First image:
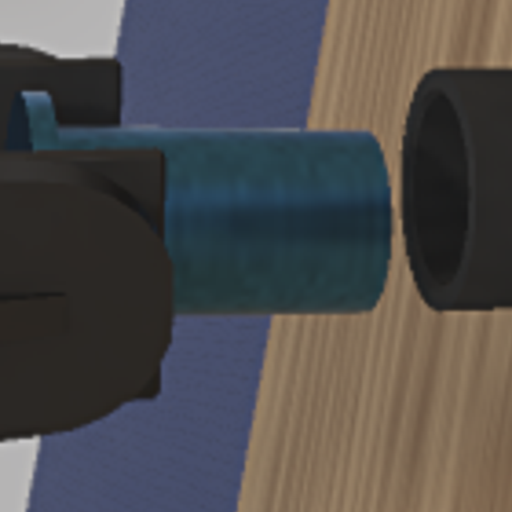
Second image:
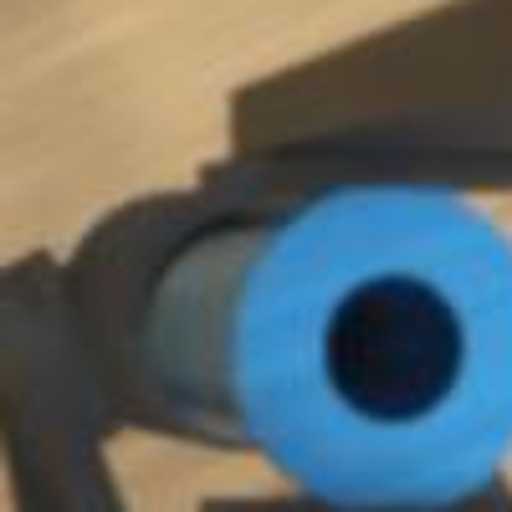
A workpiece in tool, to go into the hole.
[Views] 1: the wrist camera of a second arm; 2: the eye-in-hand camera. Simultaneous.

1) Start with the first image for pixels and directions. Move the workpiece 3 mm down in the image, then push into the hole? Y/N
No. That move goes the wrong way. Shift the workpiece 3 mm up in the image. Then push it straight in.
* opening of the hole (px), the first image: (435, 190)
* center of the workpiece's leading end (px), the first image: (364, 221)
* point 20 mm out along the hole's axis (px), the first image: (206, 193)
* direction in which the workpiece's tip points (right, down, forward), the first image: [0.95, 0.00, 0.33]
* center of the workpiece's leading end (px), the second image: (249, 334)
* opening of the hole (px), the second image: (253, 317)
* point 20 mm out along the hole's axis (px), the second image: (339, 322)
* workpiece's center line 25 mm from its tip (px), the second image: (371, 346)
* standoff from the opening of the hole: 6 mm
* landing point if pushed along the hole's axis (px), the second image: (224, 333)
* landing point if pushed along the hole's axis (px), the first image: (436, 220)

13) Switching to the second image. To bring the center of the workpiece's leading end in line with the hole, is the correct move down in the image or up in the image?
up

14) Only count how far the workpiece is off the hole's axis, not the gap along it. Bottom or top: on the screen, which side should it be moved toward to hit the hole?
top
